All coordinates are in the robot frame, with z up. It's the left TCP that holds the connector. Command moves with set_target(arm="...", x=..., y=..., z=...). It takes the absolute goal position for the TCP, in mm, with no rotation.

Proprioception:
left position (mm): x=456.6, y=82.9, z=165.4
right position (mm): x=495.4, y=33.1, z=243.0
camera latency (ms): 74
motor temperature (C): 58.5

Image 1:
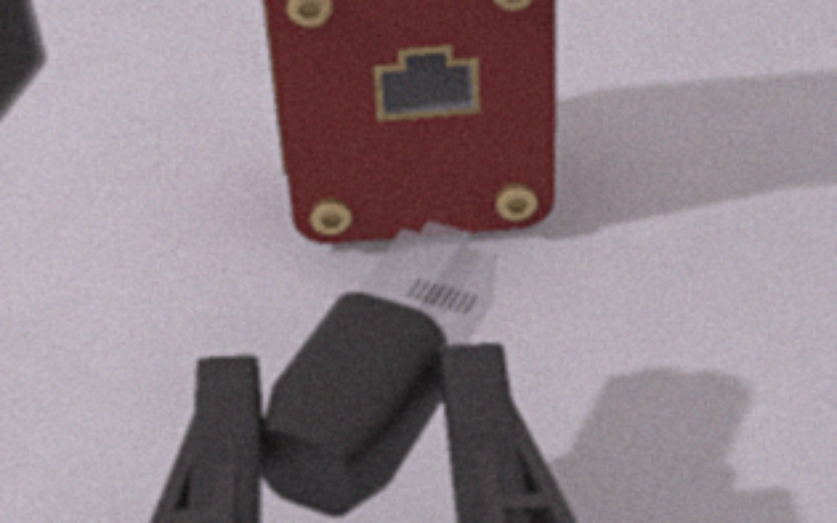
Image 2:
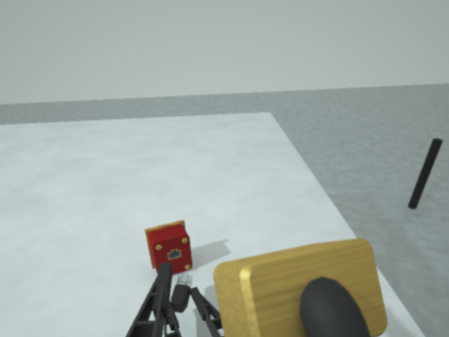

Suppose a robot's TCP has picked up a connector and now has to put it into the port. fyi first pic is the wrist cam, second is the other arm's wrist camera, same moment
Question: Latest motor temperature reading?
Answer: 58.5 C
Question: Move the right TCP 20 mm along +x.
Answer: set_target(arm="right", x=515.4, y=33.1, z=243.0)
